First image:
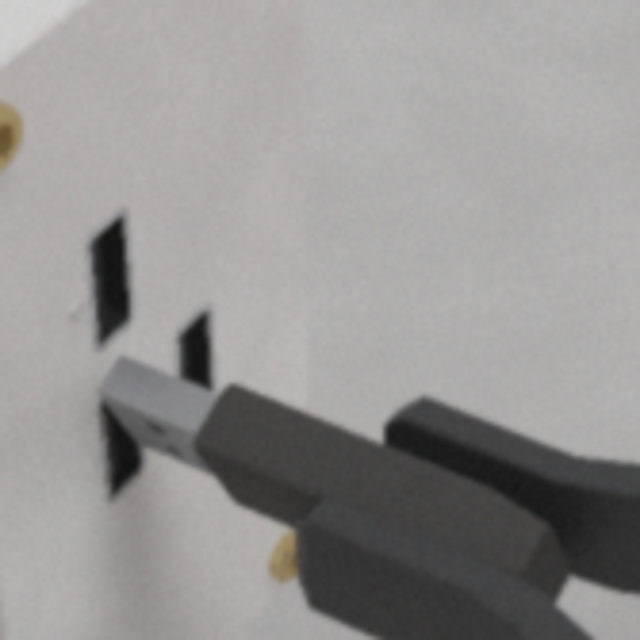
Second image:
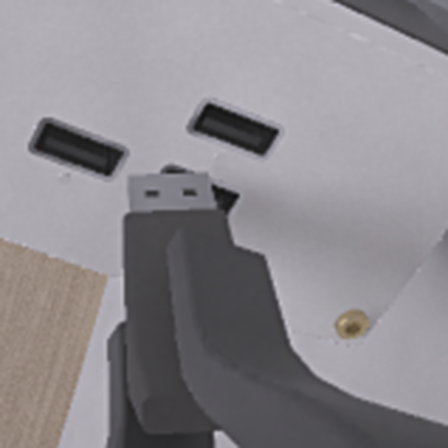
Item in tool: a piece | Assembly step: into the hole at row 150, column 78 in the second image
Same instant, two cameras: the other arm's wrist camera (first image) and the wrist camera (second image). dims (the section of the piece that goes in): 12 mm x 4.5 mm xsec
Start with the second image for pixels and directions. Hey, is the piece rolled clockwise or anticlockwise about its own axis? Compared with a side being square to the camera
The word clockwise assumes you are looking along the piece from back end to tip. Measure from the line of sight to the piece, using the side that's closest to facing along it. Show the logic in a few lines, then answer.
Across its tip, its midline runs from [127, 186] to [207, 183]
Square to the camera, that would run from [128, 190] to [207, 179]
So it's rolled about 7° clockwise
Final answer: clockwise

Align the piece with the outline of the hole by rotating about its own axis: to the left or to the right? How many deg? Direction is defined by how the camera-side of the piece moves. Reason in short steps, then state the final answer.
Across its tip, its midline runs from [127, 186] to [207, 183]
Matched to the hole, that would run from [131, 171] to [203, 198]
So it's rolled about 26° to the left
Final answer: 26° right

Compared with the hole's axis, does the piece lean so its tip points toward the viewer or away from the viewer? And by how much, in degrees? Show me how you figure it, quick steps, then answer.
If it were straight, the piece would be seen about 33° from end-on
It's seen about 32° from end-on
Its back end leans 33 - 32 = 1° toward the viewer, so its tip points away from the viewer
Final answer: 1° away

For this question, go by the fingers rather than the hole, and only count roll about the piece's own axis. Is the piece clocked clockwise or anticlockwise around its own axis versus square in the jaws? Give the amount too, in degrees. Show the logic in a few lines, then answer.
Across its tip, its midline runs from [127, 186] to [207, 183]
Square in the fingers, that would run from [131, 171] to [203, 198]
So it's rolled about 26° anticlockwise
Final answer: 26° anticlockwise

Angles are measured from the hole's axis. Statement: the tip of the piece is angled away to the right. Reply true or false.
true

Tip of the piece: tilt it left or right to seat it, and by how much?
Left by 2°

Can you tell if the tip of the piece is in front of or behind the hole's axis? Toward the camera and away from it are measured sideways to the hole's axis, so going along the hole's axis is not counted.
behind

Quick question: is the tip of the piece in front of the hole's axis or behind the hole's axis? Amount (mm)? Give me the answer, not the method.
7.2 mm behind

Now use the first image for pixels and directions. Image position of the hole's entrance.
[110, 280]

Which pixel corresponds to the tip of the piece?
[129, 399]

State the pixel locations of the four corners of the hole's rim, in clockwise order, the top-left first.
[89, 241], [123, 212], [130, 317], [98, 347]

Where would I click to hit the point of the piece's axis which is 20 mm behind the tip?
[300, 472]

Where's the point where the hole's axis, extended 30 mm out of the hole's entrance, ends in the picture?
[383, 398]

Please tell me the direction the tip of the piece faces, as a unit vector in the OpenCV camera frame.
[-0.81, -0.35, 0.47]

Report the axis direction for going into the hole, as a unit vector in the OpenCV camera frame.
[-0.81, -0.38, 0.45]

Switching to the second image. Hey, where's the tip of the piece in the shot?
[167, 185]

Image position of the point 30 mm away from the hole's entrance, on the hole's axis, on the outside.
[80, 279]

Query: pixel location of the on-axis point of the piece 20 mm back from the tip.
[178, 266]

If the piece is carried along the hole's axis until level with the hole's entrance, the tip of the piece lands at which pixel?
[167, 181]

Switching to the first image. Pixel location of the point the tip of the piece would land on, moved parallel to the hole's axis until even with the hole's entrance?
[120, 395]
